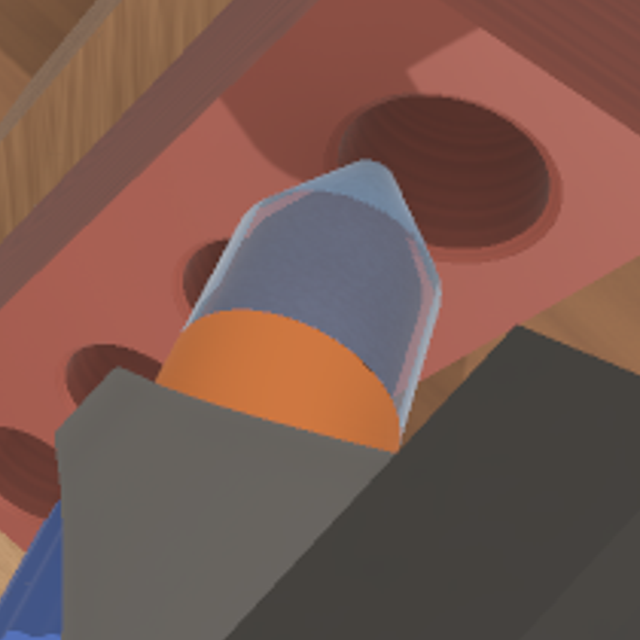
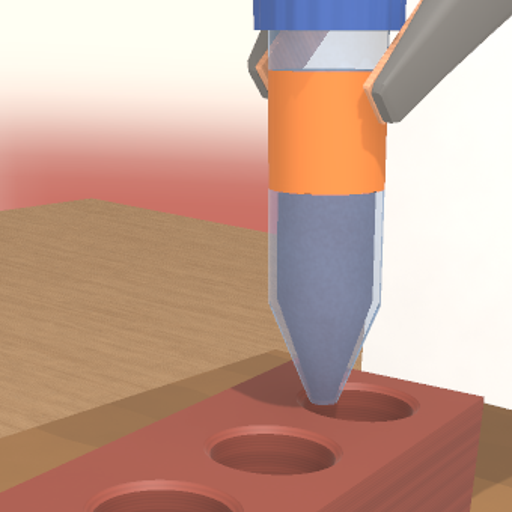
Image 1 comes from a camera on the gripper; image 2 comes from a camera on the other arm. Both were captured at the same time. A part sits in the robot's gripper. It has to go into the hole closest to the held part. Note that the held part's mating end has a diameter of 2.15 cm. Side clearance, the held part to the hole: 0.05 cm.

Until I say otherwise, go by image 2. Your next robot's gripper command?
Swing the part's rear end 3 degrees to the right and 2 degrees toward the viewer, pivoting on its tip. Shift the part 7 mm to the right and 3 mm away from the viewer. Then guide it straight in.
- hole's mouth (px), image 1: (437, 180)
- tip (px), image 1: (370, 178)
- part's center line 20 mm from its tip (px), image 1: (330, 274)
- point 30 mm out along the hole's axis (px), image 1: (398, 352)
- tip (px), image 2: (323, 401)
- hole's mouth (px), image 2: (357, 401)
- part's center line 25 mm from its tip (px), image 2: (325, 274)
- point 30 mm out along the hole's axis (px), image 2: (370, 250)
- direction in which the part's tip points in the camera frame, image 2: [0.00, 0.93, 0.38]
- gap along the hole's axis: 0 mm
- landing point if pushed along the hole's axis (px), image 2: (323, 402)
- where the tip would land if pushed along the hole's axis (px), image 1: (370, 177)
